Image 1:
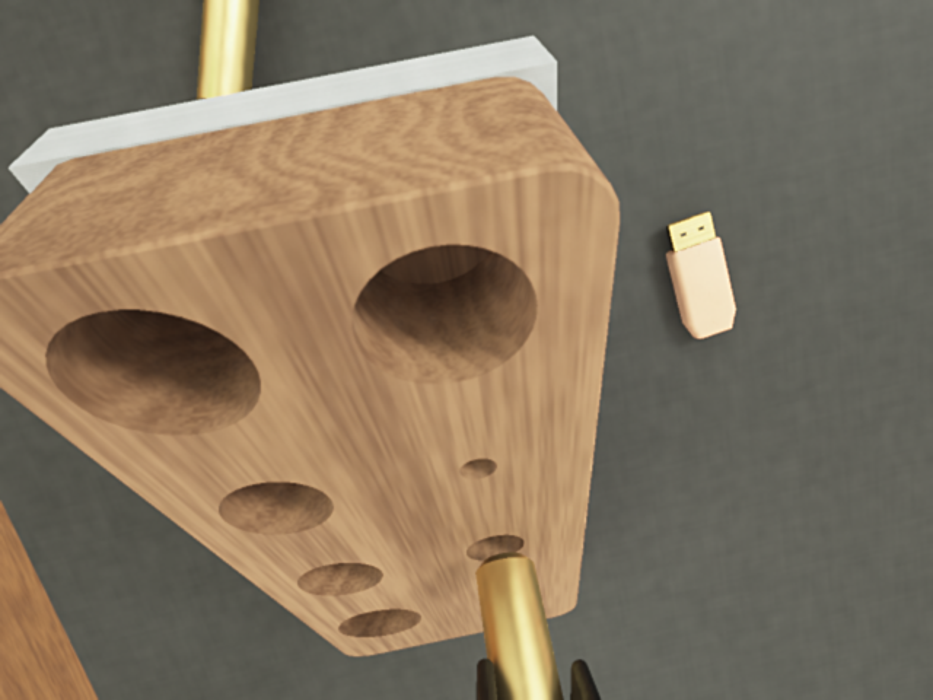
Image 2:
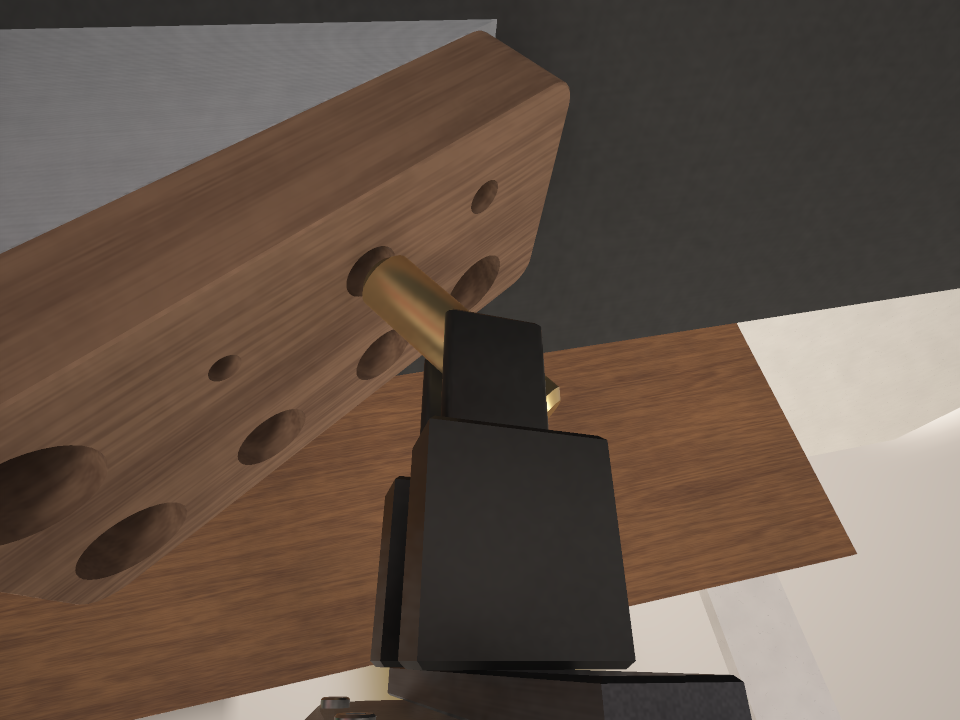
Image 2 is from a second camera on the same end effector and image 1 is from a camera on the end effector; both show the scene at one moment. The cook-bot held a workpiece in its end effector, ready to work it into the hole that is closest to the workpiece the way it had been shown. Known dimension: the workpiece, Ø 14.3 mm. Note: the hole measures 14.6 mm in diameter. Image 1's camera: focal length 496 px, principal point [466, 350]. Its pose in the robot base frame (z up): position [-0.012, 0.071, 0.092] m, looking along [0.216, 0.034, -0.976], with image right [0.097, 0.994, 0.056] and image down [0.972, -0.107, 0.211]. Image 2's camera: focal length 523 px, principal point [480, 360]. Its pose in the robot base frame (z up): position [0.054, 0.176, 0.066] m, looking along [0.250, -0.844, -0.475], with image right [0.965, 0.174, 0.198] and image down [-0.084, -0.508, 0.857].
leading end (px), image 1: [503, 560]
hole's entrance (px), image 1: [495, 548]
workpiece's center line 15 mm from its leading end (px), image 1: [515, 629]
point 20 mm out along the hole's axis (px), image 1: [512, 638]
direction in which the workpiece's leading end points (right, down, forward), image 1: [-0.13, -0.73, 0.67]
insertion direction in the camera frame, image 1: [-0.15, -0.71, 0.69]
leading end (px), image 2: [380, 275]
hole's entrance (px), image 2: [371, 272]
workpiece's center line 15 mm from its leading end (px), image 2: [425, 315]
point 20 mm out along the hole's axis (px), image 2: [428, 324]
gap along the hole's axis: 3.2 mm
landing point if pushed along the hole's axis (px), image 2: [371, 267]
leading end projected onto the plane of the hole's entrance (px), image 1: [500, 547]
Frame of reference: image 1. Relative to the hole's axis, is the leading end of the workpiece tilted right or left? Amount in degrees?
right, 1°
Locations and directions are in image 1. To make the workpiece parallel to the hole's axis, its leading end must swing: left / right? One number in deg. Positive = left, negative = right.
1
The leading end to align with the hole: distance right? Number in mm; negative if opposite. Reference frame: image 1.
-1.4
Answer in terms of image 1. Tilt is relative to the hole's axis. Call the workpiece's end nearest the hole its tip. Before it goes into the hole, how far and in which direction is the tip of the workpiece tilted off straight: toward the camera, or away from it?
2° toward the camera
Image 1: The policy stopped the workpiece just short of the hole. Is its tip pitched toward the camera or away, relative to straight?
Its tip is pitched toward the camera.
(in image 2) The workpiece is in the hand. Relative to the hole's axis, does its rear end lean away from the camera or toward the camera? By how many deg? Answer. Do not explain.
away, 2°
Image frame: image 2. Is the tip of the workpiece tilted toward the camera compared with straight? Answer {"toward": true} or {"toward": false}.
{"toward": true}
